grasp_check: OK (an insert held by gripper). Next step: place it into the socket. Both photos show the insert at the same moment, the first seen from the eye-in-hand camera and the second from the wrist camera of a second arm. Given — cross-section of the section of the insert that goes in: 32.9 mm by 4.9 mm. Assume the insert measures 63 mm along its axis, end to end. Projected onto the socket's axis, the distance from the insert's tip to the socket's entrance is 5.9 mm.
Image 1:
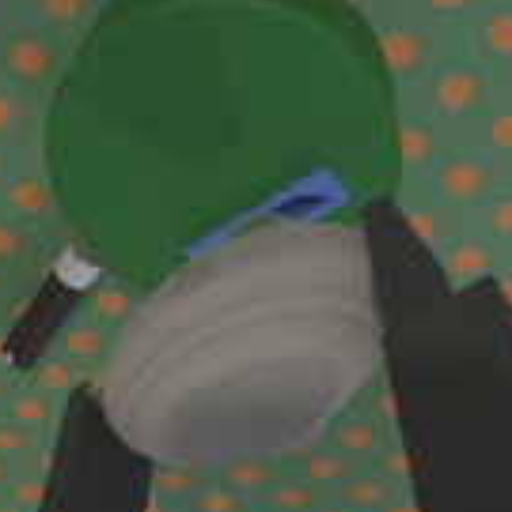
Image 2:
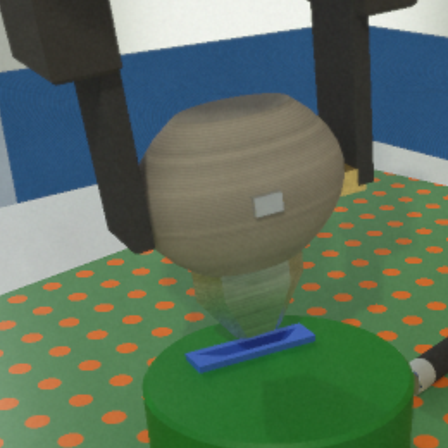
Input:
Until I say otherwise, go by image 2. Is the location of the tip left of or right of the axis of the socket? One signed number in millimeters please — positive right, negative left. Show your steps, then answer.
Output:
Tip at [260, 332], socket at [251, 344]
Gap along the axis ≈ 5.9 mm
Pushed straight in, it lands at [261, 351]
Its miss has a component of 9.0 px right
Scale that way ≈ 3.42 px/mm
Offset = 9.0 / 3.42 = 2.6 mm
So: 2.6

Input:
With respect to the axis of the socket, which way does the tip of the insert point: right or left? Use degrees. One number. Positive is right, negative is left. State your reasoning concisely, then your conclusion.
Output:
Tip at [260, 332]
50 mm back along its center line: [238, 161]
If it were straight, that would be at [252, 156]
The difference has a component of 14.5 px left
At about 3.94 px/mm, that's 14.5 / 3.94 = 3.7 mm
Its tail end leans asin(3.7 / 50) = 4° that way, so its tip points right
So: 4

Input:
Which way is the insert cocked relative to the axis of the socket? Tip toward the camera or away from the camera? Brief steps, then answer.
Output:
If it were straight, the insert would be seen about 64° from end-on
It's seen about 60° from end-on
Its tail end leans 64 - 60 = 4° toward the camera, so its tip points away from the camera
So: away

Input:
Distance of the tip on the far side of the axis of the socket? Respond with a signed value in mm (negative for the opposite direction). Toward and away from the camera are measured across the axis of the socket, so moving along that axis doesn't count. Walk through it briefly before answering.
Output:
Image 2: tip at [260, 332], socket at [251, 344]
Image 1: tip at [248, 224], socket at [265, 226]
Let g be the gap along the axis, d the offset away from image 2's camera, and s the offset to the right in image 2
s ≈ 2.6 mm
In image 2 it looks 3.2 mm out along the axis: 0.89 g + 0.46 d = 3.2
In image 1 it looks 0.0 mm out along the axis: 0.54 g + 0.82 d + 0.2 s = 0.0
Solving: g = 5.9 mm, d = -4.6 mm
So: -4.6

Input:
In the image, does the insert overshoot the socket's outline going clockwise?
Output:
Yes.
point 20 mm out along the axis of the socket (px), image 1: [261, 278]
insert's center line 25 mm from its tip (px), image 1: [248, 285]
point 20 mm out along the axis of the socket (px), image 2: [248, 280]
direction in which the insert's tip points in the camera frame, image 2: [0.07, 0.79, 0.61]
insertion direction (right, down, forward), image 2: [0.00, 0.84, 0.55]
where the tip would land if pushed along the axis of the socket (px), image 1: [250, 209]

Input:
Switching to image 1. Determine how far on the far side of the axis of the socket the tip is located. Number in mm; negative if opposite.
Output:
-3.8

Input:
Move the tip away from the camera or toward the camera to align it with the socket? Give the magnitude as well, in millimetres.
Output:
3.8 mm away
